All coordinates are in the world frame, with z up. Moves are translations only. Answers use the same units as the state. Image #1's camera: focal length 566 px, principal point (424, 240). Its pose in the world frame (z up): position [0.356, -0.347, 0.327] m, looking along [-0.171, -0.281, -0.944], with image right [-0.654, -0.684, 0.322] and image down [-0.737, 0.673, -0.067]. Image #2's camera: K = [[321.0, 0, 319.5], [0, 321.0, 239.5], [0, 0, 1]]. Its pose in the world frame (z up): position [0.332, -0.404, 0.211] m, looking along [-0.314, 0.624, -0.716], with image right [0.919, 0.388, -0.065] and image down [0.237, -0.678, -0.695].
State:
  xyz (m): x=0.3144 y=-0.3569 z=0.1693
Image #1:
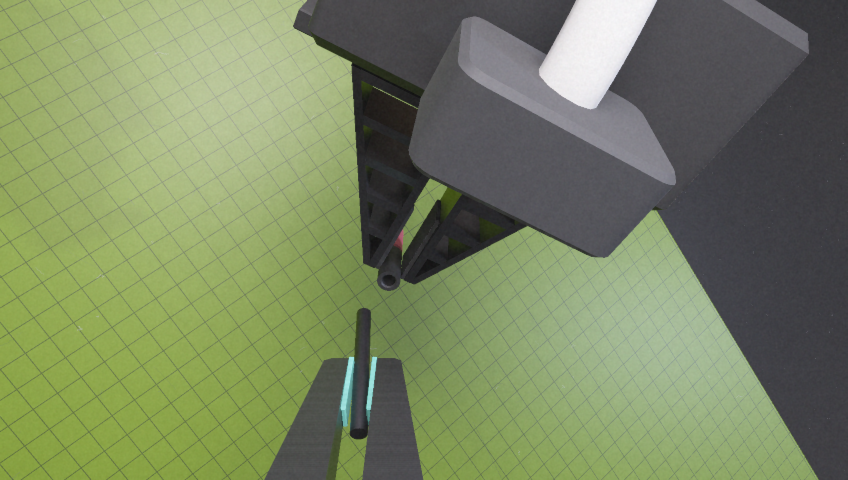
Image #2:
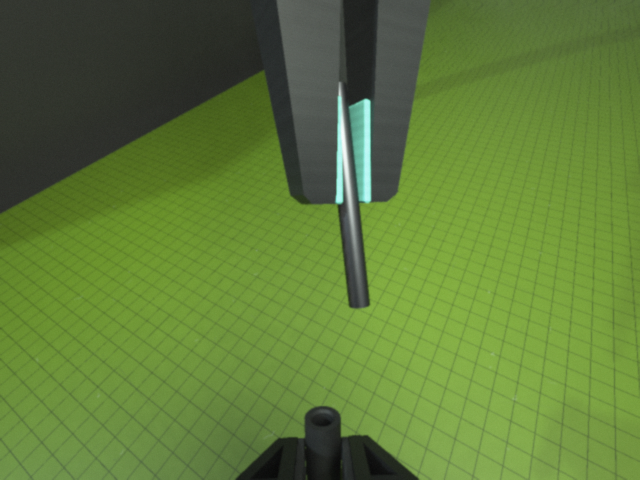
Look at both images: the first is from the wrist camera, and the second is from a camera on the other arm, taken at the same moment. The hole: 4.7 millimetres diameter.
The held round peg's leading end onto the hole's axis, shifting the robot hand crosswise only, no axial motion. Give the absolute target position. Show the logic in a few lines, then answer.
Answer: Now at x=0.3144 y=-0.3569 z=0.1693
Move by x=-0.0086 y=-0.0012 z=-0.0015
x: 0.3144 - 0.0086 = 0.3058
y: -0.3569 - 0.0012 = -0.3581
z: 0.1693 - 0.0015 = 0.1678
Final answer: x=0.3058 y=-0.3581 z=0.1678
